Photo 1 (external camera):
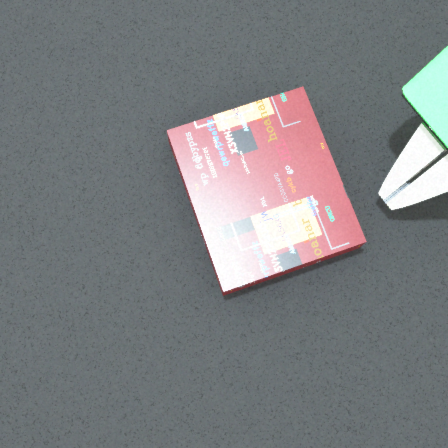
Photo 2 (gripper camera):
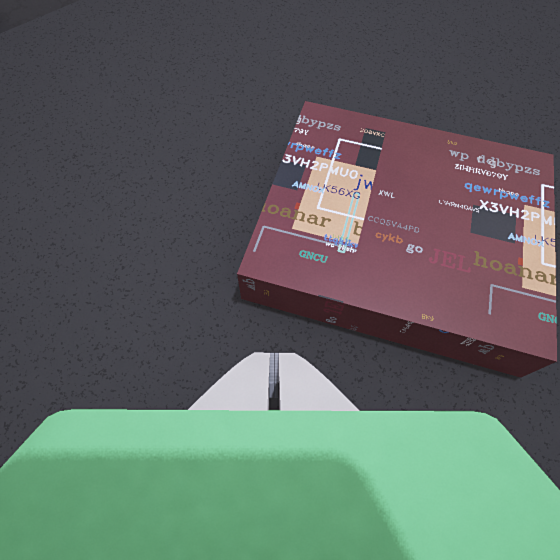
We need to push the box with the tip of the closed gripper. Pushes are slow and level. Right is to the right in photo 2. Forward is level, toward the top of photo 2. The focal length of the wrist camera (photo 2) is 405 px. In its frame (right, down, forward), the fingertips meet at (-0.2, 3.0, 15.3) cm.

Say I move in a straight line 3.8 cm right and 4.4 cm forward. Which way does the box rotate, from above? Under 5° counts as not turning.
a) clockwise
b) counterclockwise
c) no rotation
c

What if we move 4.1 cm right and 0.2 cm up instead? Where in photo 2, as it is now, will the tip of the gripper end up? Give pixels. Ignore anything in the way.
(384, 358)
